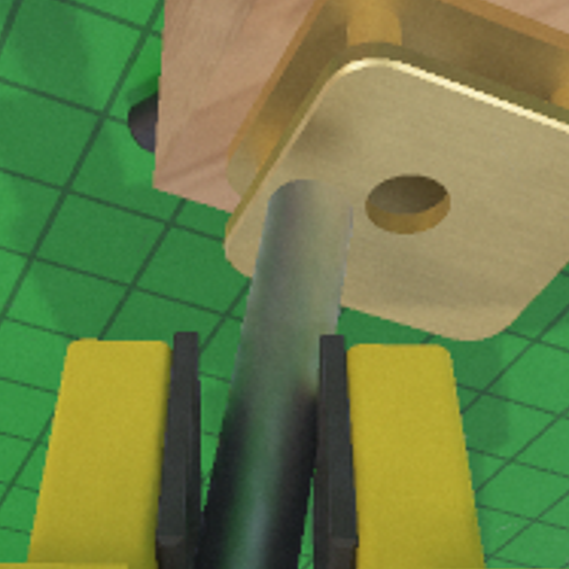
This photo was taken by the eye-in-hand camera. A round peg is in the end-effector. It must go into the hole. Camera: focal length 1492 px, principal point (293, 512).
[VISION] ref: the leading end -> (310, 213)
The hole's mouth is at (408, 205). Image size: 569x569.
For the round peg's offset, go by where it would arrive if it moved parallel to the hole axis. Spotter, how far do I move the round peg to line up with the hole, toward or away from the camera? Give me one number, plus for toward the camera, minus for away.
-5 mm

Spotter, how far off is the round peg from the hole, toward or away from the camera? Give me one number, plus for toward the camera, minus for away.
+5 mm

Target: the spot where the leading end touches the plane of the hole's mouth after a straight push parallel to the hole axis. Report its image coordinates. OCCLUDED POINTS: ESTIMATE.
(310, 172)

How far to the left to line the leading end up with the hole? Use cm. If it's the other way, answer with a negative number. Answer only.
-0.9

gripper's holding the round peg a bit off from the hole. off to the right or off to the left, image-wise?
to the left

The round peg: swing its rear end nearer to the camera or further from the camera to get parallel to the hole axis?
Further

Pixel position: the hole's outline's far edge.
(407, 234)

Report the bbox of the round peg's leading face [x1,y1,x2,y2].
[267, 179, 353, 245]

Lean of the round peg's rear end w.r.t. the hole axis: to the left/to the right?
Left

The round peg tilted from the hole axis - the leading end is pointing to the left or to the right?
Right

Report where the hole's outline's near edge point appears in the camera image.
(408, 174)

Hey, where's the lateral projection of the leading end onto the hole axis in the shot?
(410, 245)

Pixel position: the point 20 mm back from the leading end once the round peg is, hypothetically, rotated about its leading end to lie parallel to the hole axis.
(312, 388)

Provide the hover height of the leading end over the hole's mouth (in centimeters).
0.5

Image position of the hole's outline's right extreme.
(450, 203)

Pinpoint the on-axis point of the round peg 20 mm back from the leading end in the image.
(281, 372)
